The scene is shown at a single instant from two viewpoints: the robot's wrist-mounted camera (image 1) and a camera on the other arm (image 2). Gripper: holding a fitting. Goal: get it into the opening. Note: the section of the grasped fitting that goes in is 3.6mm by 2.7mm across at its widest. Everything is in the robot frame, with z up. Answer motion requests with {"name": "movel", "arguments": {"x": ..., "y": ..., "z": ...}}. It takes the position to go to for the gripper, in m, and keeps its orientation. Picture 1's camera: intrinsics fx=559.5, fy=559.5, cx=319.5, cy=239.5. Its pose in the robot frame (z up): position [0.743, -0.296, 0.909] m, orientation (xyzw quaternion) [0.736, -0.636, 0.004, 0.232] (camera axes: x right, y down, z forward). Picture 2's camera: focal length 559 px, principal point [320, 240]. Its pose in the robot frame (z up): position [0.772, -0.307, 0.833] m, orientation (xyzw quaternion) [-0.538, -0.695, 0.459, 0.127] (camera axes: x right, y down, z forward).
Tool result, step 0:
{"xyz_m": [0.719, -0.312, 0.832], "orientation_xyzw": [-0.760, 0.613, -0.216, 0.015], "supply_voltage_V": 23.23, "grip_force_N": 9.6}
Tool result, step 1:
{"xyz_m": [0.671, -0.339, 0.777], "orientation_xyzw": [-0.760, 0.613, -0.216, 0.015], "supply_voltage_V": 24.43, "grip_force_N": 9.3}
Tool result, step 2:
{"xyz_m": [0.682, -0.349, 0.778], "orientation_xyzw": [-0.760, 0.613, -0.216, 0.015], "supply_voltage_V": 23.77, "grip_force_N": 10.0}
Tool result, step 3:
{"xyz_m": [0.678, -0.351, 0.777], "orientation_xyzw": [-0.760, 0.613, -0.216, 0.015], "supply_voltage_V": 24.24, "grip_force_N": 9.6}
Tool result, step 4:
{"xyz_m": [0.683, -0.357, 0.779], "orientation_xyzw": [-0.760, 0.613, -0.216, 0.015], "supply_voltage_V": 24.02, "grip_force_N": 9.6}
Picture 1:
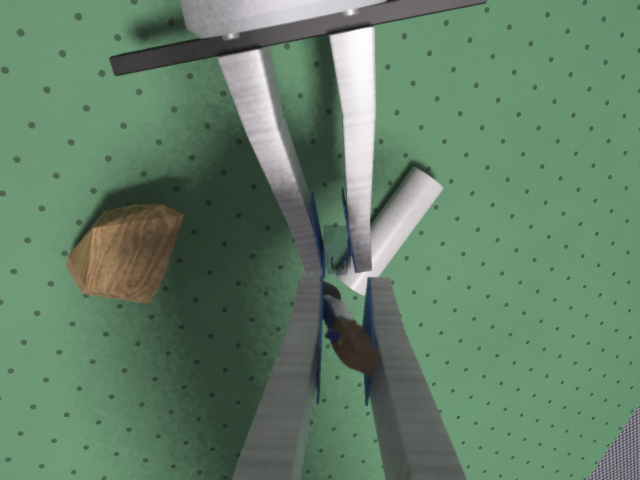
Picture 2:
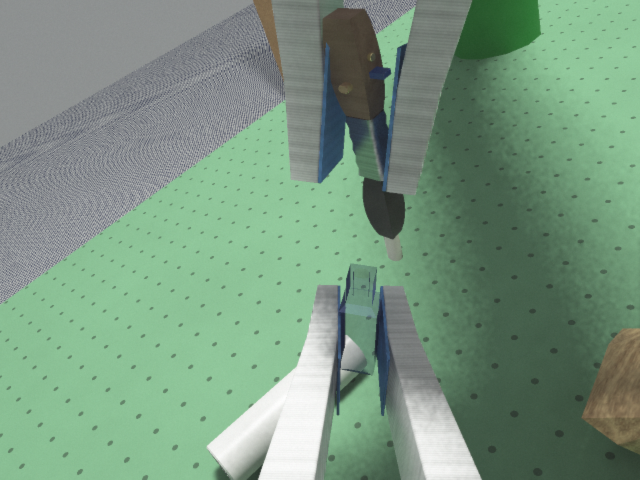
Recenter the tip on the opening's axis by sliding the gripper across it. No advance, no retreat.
{"name": "movel", "arguments": {"x": 0.686, "y": -0.364, "z": 0.781}}
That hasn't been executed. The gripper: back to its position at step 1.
{"name": "movel", "arguments": {"x": 0.671, "y": -0.339, "z": 0.777}}
